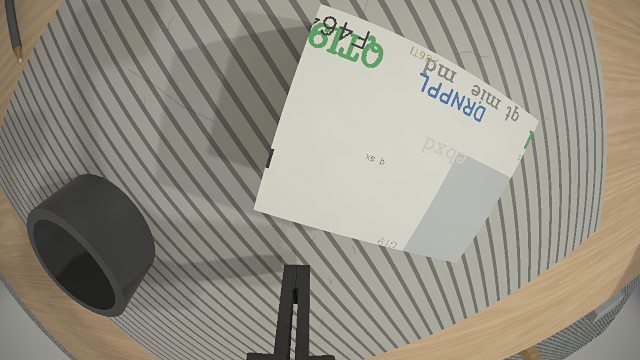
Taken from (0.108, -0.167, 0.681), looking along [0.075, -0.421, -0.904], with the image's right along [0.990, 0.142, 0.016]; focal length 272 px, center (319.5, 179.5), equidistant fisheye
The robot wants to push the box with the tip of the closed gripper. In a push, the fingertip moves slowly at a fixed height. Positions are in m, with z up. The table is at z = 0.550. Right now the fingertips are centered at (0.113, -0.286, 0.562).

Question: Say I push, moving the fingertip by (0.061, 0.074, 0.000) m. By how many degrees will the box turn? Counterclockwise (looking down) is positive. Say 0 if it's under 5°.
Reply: 32
